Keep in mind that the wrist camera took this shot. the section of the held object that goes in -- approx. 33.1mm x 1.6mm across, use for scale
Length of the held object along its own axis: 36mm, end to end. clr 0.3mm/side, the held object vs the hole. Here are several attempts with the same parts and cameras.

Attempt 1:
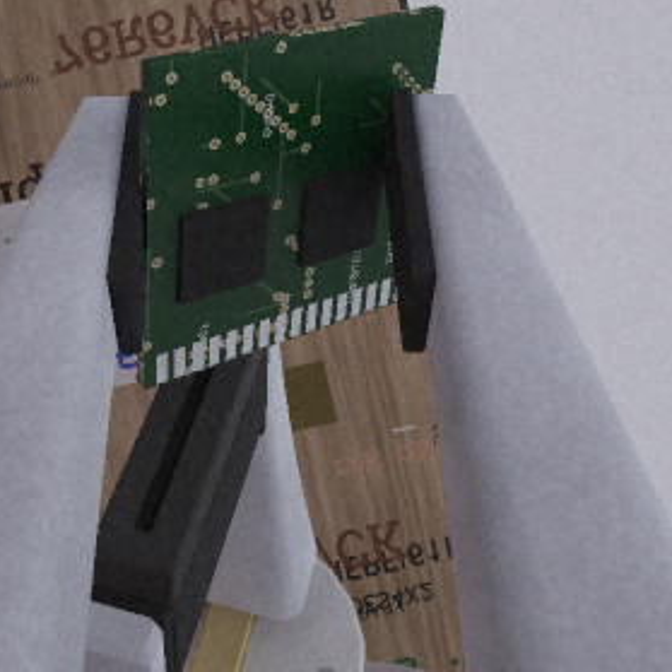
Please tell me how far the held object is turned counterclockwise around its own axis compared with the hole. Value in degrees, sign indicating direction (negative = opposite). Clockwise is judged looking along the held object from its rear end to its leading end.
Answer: -43

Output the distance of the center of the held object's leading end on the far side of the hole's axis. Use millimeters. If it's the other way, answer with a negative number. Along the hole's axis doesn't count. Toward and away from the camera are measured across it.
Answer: -9.2

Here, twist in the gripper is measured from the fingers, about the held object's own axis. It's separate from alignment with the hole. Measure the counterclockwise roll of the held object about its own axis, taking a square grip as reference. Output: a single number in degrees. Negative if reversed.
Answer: +32
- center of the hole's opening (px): (187, 414)
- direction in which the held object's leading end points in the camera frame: [-0.06, 0.90, 0.43]

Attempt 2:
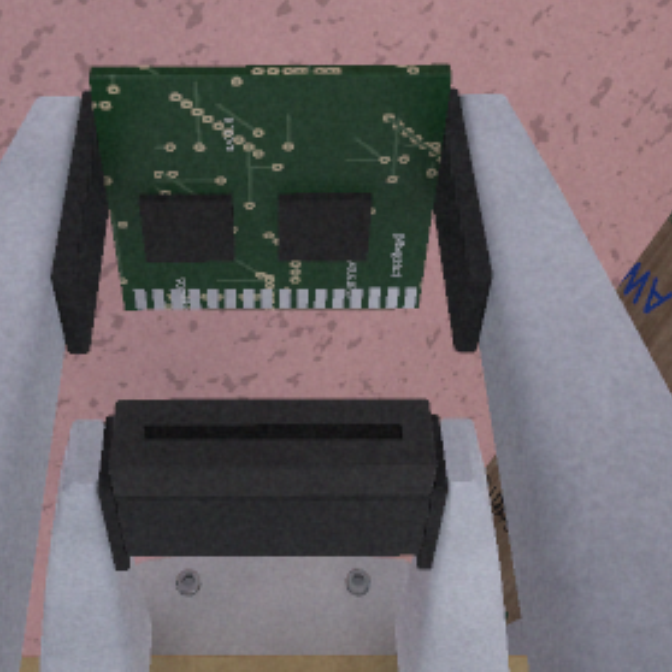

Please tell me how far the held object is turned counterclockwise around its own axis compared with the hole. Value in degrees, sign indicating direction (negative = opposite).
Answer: 0

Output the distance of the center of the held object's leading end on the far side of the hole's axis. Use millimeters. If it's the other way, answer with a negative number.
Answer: 0.0

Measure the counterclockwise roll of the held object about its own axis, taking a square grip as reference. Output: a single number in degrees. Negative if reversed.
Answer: 0
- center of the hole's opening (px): (272, 432)
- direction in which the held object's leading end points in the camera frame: [0.01, 0.73, 0.68]

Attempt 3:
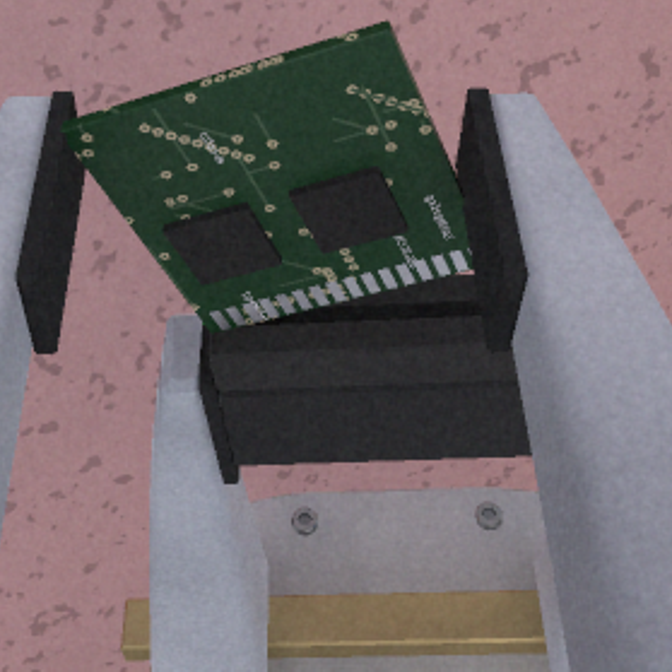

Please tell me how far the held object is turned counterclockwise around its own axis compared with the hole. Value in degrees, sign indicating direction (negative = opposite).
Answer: +1

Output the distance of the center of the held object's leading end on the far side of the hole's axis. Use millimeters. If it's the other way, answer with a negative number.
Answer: -1.0

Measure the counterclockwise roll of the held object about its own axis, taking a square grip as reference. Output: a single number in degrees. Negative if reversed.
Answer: 0
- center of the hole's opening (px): (389, 311)
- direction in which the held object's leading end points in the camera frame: [0.38, 0.68, 0.63]

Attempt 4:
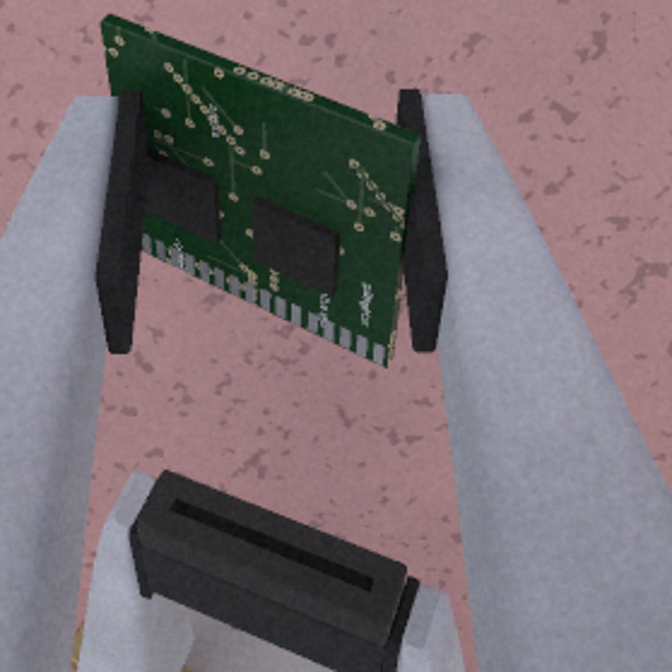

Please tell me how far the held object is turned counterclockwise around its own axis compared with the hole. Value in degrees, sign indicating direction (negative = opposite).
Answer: -7

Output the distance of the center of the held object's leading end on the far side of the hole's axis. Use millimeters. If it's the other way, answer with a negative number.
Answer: -2.0

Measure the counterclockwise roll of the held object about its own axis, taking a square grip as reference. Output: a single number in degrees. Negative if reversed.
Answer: -30
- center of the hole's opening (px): (269, 543)
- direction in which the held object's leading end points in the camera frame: [0.01, 0.71, 0.70]

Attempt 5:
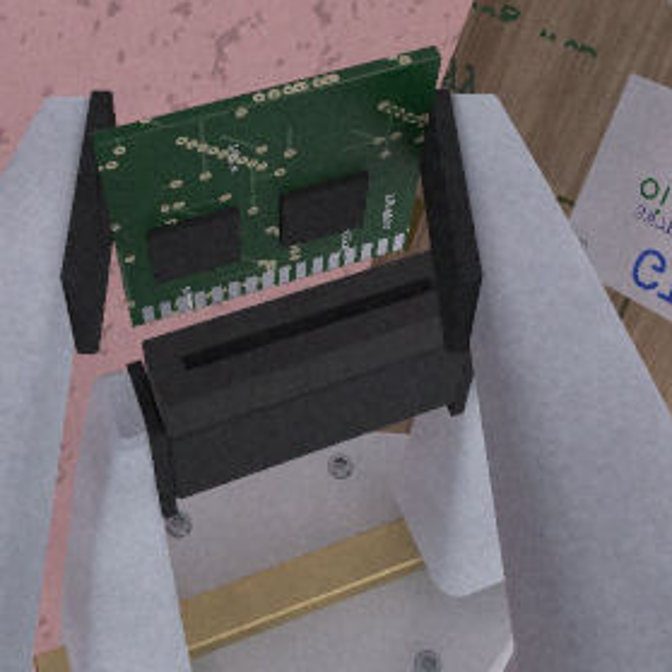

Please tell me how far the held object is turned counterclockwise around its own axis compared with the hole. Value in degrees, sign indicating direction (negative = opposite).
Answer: -2

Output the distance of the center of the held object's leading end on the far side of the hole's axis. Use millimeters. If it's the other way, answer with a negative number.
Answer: -2.5

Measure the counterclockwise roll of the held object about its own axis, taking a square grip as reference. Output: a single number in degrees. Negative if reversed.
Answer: +18
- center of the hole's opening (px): (312, 322)
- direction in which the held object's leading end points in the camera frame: [0.01, 0.61, 0.79]
